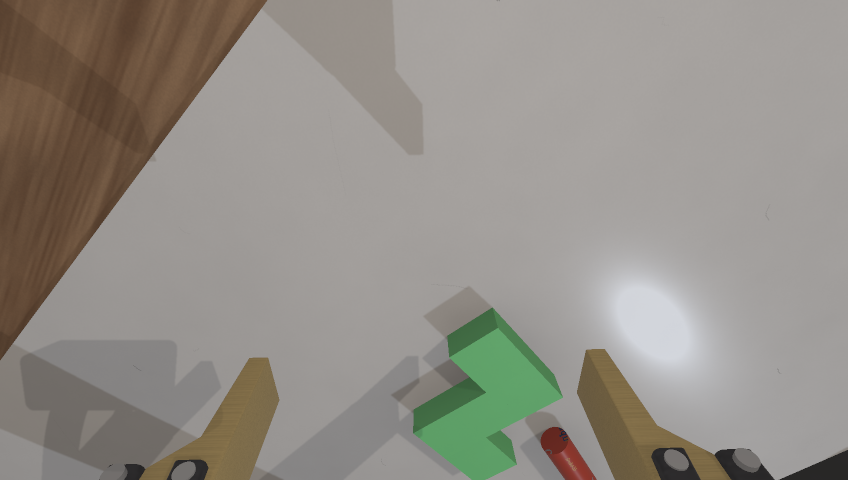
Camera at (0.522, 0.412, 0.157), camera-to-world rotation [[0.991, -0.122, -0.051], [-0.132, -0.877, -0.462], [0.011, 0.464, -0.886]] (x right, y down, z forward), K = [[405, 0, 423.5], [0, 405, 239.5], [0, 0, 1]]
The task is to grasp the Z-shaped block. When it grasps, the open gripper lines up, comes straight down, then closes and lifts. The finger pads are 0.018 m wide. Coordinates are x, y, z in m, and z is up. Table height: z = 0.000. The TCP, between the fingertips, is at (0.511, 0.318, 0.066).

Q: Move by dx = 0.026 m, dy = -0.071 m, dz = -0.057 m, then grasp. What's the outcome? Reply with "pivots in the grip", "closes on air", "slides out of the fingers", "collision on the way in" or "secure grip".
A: secure grip

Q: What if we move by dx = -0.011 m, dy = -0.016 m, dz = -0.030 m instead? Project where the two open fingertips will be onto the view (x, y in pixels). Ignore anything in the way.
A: (282, 353) and (522, 347)

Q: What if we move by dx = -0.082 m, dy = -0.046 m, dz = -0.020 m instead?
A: (130, 442) and (357, 437)

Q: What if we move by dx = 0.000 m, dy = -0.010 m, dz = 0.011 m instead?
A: (272, 432) and (593, 424)

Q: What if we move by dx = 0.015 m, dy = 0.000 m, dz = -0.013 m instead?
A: (329, 345) and (612, 338)

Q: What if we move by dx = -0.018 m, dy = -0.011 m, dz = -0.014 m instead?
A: (247, 376) and (513, 369)
